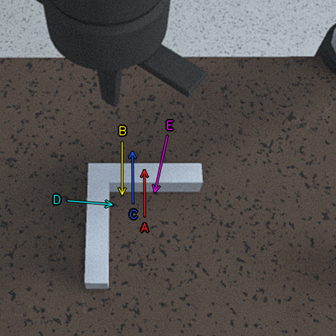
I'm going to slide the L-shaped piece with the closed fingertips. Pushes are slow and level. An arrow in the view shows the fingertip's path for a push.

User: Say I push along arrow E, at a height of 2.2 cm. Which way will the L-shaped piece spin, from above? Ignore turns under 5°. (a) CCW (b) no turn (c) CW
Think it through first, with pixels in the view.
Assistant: The push goes from [167, 135] to [154, 191].
In the view, it goes mostly down.
The center of mass is at [123, 203].
The push's line passes right of the center of mass.
Pushing down, right of the center of mass, turns it clockwise.
Answer: c
